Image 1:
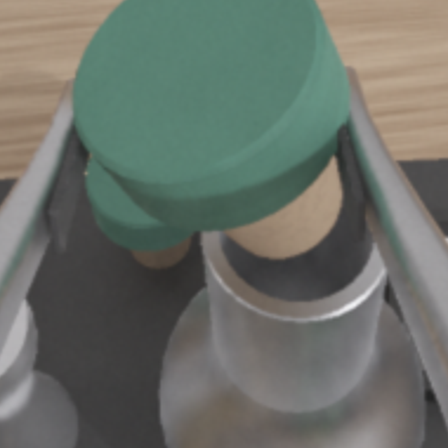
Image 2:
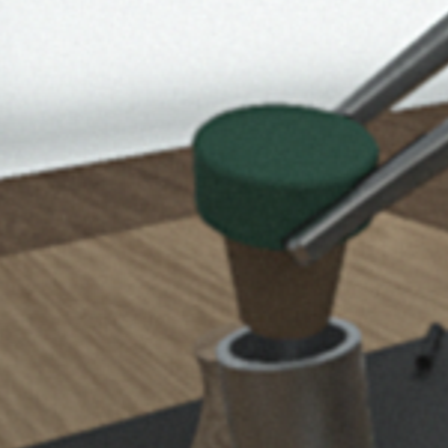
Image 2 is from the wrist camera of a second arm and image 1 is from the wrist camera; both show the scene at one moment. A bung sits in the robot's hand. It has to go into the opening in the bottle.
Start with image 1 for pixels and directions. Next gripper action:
Swing the bung's rear end 17 degrees right and 3 degrees farther from the camera, pivoting on its tip. Shift the bung 3 mm right. Then guide it straight in.
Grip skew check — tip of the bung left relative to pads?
no
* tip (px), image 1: (282, 199)
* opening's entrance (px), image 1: (295, 224)
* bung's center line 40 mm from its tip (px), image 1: (206, 78)
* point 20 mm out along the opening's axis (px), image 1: (297, 167)
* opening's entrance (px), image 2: (288, 340)
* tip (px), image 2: (285, 313)
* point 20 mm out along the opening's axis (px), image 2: (277, 264)
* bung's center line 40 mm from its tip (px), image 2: (286, 165)
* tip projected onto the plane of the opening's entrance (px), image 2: (289, 344)
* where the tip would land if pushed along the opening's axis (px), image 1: (282, 222)
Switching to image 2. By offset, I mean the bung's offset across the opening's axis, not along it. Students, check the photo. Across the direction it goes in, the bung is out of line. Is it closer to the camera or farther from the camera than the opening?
Closer
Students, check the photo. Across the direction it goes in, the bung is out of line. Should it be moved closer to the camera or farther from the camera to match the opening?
Farther
